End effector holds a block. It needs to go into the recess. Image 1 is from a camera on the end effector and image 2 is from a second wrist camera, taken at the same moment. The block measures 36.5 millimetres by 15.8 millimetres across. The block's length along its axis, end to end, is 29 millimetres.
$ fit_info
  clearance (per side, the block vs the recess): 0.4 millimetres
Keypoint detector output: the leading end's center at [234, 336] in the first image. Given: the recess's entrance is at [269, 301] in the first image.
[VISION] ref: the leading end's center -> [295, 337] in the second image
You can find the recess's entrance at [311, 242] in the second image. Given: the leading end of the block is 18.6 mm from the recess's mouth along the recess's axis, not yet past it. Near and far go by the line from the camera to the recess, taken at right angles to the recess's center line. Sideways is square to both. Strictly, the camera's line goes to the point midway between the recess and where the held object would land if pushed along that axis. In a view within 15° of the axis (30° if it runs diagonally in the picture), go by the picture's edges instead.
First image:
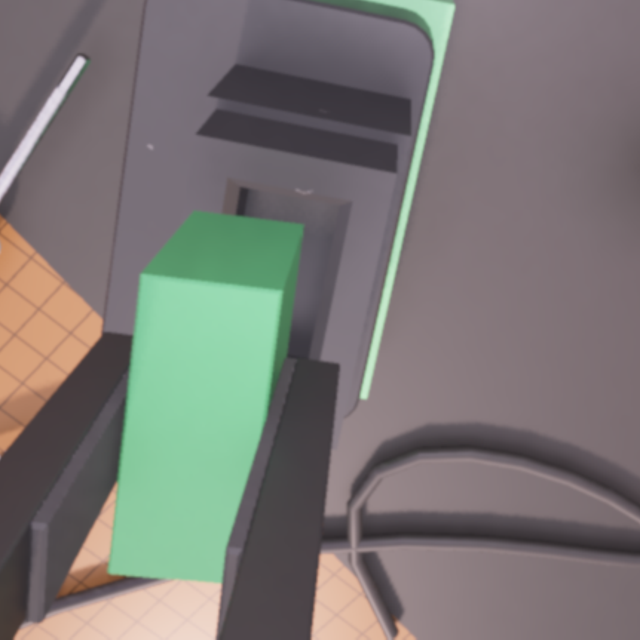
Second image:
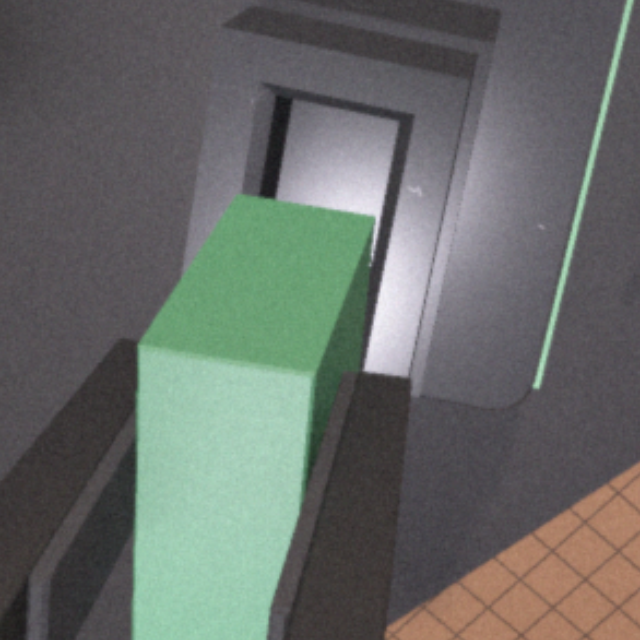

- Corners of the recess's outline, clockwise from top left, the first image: [237, 190], [338, 210], [299, 403], [204, 387]
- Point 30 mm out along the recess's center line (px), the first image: [235, 407]
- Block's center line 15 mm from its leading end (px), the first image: [215, 382]
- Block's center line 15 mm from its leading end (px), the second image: [259, 422]
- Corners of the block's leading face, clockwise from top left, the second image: [237, 192], [376, 214], [348, 469], [222, 449]
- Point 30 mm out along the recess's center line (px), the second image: [250, 351]
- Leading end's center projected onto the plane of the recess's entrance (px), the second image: [327, 272]
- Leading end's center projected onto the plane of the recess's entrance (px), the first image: [256, 278]

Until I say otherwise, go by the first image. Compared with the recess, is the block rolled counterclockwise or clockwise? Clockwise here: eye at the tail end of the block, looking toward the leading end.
Counterclockwise

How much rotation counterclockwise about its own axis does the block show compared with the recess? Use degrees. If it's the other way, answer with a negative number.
+3.4

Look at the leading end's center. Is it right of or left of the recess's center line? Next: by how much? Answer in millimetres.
3.4 mm left

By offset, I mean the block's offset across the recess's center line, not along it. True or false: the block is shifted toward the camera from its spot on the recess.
True

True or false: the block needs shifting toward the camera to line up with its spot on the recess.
False

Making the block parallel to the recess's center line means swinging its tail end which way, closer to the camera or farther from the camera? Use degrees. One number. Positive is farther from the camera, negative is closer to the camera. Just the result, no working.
+8.0

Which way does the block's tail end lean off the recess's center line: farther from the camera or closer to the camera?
Closer

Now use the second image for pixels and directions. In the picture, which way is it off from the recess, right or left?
right

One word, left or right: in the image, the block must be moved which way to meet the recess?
left
